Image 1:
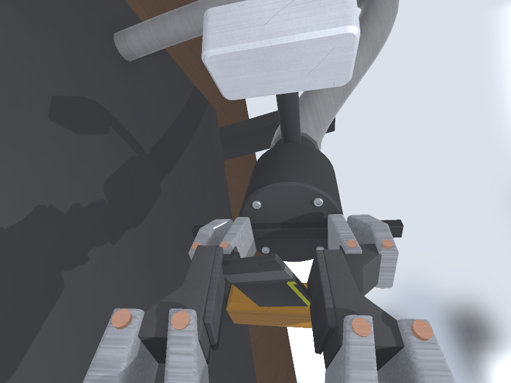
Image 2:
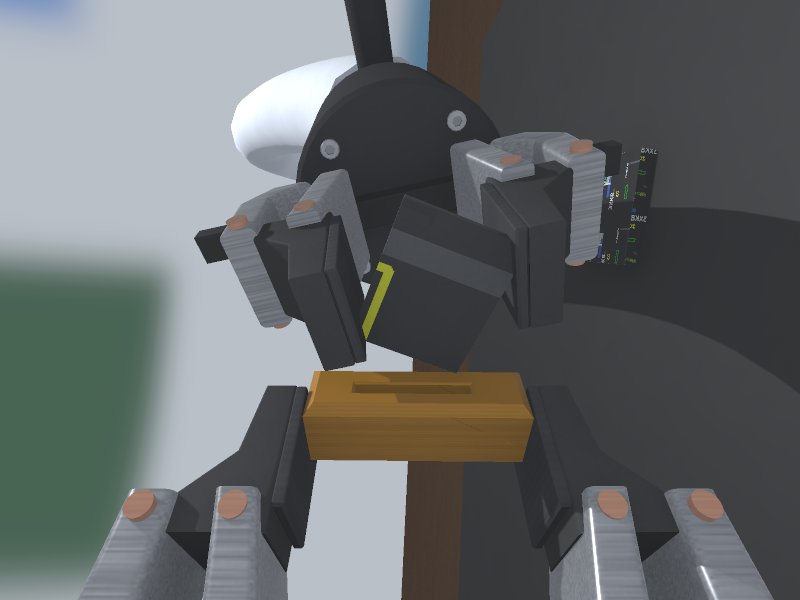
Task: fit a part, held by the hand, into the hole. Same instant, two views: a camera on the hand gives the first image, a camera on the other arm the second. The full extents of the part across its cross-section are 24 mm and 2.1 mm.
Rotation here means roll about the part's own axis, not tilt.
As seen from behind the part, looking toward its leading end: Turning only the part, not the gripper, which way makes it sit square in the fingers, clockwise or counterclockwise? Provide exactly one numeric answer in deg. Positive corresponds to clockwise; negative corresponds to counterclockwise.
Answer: -11.6

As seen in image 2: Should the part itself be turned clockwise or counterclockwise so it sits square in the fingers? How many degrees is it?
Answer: counterclockwise, 11.6 deg

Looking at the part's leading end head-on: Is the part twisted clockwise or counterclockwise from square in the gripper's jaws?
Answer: counterclockwise

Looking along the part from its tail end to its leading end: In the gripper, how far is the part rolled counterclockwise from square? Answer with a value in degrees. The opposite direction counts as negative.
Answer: -11.6
